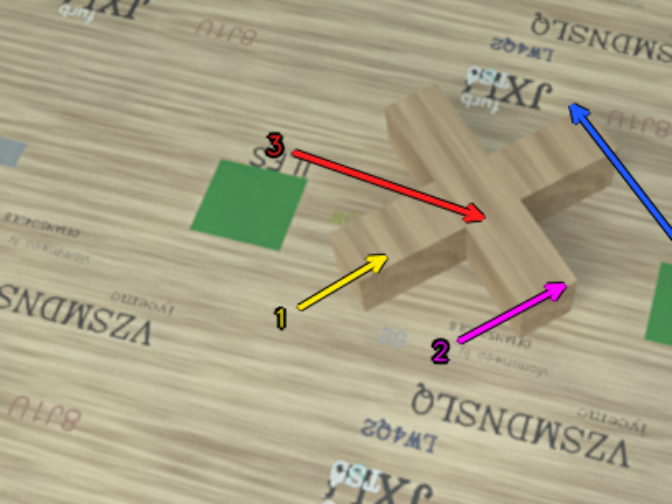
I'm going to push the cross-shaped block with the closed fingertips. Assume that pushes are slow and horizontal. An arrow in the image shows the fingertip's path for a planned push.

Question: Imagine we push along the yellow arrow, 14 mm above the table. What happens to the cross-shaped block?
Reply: It slides along with almost no turn.
